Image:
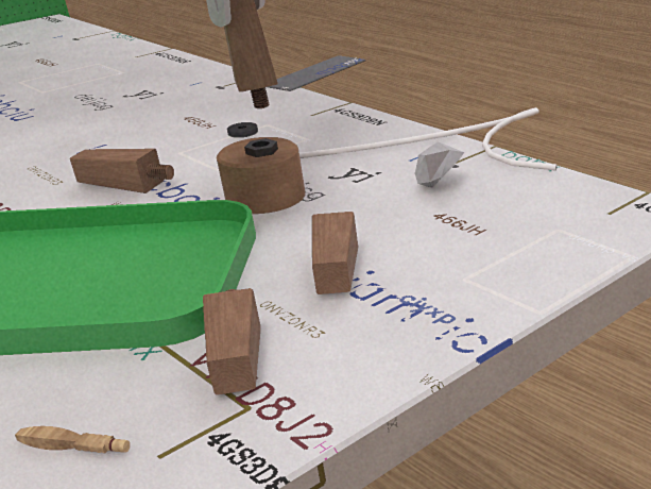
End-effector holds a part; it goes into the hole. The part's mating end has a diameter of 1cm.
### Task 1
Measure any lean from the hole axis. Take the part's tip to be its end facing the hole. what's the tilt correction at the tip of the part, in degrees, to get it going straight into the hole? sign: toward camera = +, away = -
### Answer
+5°
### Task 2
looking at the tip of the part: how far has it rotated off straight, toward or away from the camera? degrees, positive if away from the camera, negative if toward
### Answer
+5°
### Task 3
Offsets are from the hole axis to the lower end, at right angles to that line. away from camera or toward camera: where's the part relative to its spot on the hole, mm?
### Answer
away from camera, 7 mm
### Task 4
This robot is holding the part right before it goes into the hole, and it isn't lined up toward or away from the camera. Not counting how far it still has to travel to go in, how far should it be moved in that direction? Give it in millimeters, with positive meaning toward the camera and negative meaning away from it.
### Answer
+7 mm
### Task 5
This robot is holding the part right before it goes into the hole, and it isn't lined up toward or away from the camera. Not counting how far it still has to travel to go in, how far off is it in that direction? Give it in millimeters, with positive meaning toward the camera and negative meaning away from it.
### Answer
-7 mm
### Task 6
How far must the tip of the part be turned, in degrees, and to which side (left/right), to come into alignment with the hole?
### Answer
3 degrees, left
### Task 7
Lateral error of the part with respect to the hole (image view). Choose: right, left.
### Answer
Right
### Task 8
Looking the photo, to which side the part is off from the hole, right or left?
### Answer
Right
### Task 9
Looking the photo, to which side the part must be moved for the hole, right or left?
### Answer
Left
